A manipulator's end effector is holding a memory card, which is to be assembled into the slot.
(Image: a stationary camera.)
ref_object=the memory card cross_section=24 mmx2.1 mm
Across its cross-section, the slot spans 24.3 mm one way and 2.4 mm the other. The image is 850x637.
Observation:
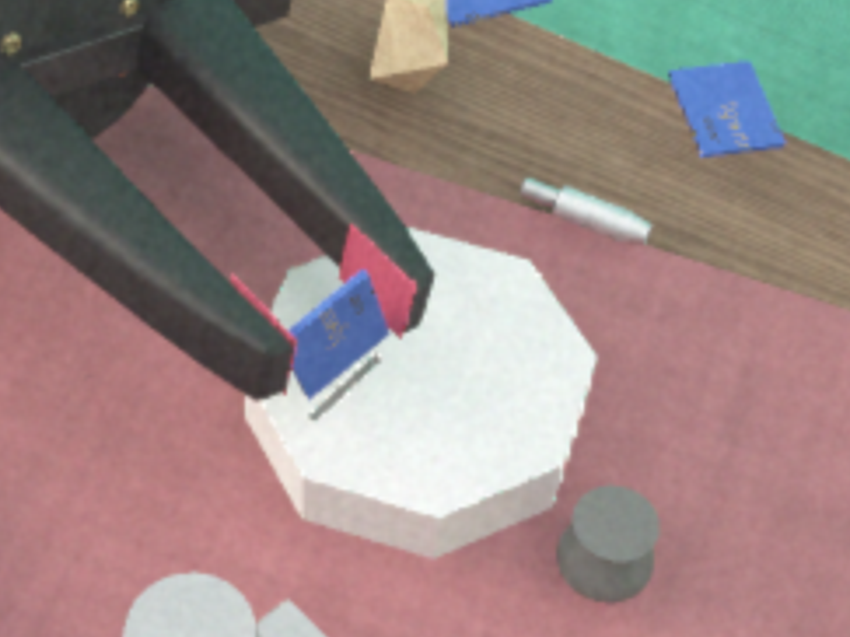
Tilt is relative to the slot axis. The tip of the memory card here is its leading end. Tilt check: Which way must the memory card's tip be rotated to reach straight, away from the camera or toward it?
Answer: The tip must be rotated 13° toward the camera.
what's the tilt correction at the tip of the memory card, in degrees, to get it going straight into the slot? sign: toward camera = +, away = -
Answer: +13°
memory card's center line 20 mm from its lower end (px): x=332, y=329
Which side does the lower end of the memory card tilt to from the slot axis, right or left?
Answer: right
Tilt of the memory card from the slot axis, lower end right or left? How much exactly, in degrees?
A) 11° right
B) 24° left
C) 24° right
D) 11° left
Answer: A
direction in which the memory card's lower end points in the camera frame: [0.18, 0.38, 0.91]
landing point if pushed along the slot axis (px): x=344, y=409
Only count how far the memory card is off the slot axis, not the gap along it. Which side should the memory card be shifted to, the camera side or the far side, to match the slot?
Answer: The far side, 7 mm.
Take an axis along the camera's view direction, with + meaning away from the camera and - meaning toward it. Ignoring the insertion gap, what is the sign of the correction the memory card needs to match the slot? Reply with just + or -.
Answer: +
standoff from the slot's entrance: 18 mm
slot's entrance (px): x=345, y=386
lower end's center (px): x=347, y=364
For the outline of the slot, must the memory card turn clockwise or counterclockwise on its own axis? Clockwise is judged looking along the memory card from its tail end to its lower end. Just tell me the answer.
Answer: counterclockwise
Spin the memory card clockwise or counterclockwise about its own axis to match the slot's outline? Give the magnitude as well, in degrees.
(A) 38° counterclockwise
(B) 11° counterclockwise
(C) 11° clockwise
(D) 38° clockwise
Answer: B
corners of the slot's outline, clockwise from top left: x=307, y=415, x=374, y=352, x=382, y=358, x=315, y=421
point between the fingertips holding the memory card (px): x=351, y=340
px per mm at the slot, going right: 4.2
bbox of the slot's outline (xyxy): [307, 352, 382, 421]
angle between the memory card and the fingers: 94°
